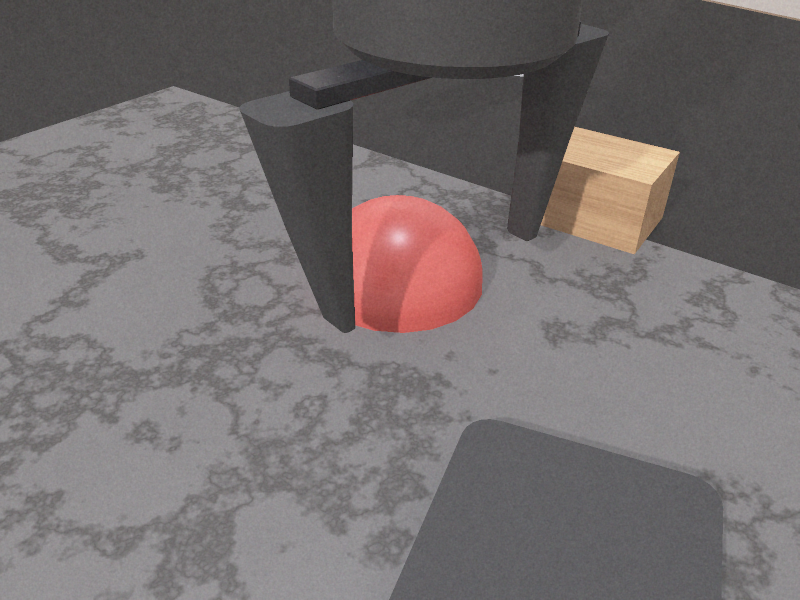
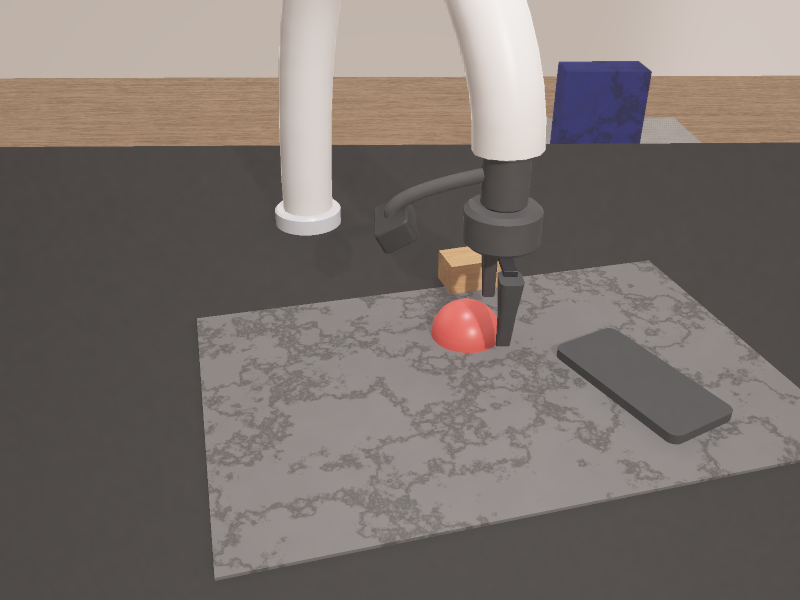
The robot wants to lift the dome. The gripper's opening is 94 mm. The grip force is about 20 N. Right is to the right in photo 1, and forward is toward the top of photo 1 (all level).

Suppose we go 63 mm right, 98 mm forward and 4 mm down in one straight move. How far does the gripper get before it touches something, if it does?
About 27 mm
